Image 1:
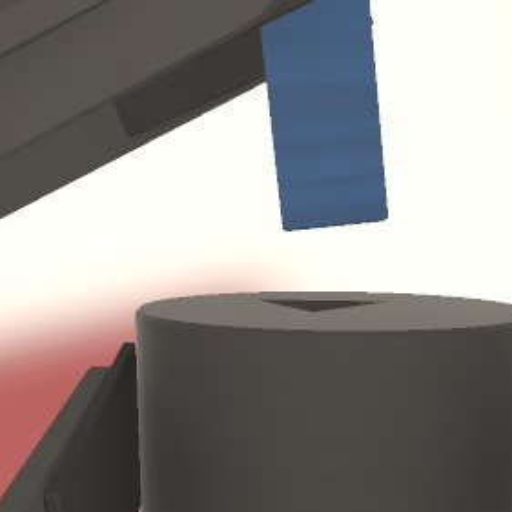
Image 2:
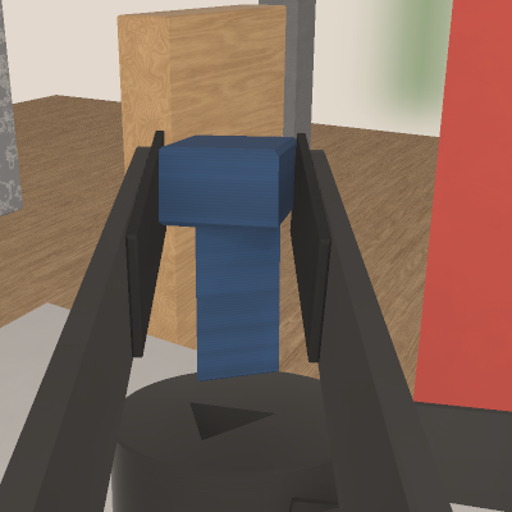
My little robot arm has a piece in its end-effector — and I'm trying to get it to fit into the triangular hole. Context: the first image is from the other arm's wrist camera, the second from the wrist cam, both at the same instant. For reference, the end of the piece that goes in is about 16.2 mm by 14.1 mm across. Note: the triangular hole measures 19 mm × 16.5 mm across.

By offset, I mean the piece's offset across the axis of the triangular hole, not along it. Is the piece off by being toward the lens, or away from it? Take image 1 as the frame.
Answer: Toward the lens, 2.1 mm.
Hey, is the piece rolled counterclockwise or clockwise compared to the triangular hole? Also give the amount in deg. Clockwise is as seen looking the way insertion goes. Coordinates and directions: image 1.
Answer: Clockwise, 24 deg
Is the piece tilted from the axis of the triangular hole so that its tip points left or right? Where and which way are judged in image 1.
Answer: Right
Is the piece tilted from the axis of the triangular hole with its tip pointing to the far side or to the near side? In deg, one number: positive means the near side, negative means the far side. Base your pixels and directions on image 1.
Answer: 1
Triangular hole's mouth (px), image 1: (318, 304)
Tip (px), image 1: (318, 228)
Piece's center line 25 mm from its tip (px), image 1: (297, 27)
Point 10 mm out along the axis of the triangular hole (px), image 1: (319, 229)
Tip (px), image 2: (232, 367)
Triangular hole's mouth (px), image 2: (222, 417)
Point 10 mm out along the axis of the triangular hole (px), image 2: (221, 369)
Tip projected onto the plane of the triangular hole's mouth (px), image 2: (233, 417)
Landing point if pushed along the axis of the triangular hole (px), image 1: (317, 305)
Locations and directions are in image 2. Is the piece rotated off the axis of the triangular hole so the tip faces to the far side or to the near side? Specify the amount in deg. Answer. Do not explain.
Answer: Far side, 6 deg
